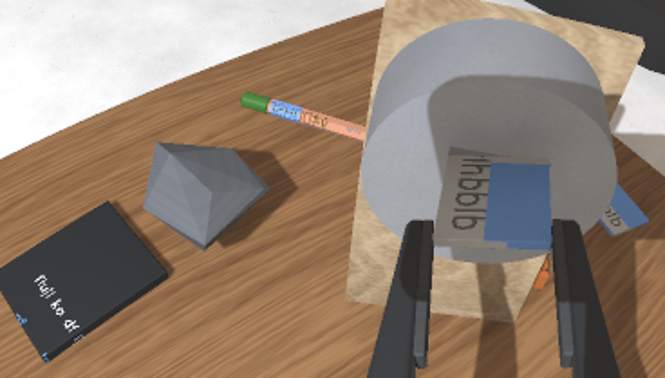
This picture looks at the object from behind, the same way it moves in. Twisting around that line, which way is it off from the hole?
Counterclockwise.
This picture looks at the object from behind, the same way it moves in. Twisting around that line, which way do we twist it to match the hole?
Clockwise.
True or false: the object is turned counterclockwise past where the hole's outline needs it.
True
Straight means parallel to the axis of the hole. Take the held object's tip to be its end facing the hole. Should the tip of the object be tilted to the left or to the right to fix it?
The tip should be tilted to the left.
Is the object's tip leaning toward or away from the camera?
It's leaning away from the camera.
